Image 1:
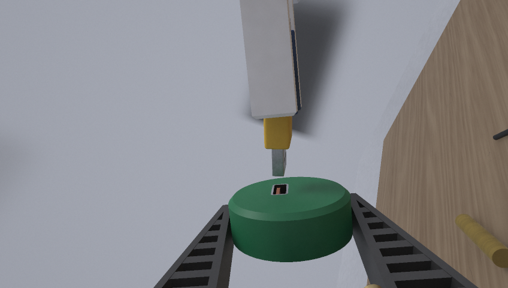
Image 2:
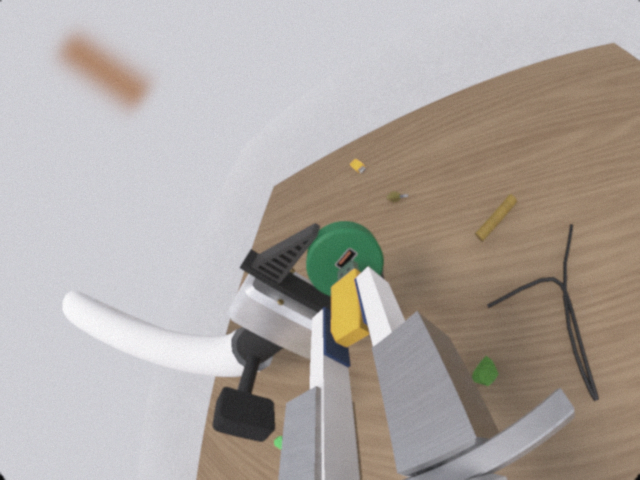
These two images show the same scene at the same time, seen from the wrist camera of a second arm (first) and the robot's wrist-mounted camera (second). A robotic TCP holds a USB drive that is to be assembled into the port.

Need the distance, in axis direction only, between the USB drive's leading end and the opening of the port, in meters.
0.0081 m

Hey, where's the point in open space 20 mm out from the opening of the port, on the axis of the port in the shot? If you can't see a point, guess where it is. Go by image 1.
(275, 140)

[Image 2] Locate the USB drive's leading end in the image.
(347, 267)

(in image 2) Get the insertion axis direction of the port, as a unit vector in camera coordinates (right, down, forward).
[0.00, -0.36, 0.93]

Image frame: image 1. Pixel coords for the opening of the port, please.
(280, 189)

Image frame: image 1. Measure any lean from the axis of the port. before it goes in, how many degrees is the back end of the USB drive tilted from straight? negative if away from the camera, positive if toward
+10.4°

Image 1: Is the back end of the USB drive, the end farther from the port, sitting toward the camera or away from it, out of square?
Toward the camera

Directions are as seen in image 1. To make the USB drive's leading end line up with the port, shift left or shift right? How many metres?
Left, 0.0006 m

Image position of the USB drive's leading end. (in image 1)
(279, 170)

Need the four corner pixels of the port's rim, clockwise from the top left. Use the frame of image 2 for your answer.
(349, 248), (356, 253), (342, 269), (335, 264)

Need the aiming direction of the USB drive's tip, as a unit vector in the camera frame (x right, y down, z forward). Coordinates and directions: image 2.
[0.04, -0.53, 0.85]

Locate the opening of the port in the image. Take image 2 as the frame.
(346, 259)

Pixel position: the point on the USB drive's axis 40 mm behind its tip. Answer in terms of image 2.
(351, 325)

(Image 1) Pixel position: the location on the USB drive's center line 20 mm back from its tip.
(278, 122)

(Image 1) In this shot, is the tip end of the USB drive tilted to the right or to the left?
It's tilted to the left.

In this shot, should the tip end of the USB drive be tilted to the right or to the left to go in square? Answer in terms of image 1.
It should be tilted to the right.

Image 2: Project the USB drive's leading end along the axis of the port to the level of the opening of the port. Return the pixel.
(346, 260)

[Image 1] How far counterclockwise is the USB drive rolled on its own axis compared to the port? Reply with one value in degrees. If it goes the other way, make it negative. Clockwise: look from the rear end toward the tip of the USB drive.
-4.1

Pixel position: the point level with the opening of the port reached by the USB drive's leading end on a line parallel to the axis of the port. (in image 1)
(281, 189)

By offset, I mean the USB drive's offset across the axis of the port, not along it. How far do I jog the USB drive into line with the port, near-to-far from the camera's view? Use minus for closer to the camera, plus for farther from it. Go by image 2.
-1.0 mm

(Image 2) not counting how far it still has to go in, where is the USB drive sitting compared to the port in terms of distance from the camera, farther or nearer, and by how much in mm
farther, 1.0 mm
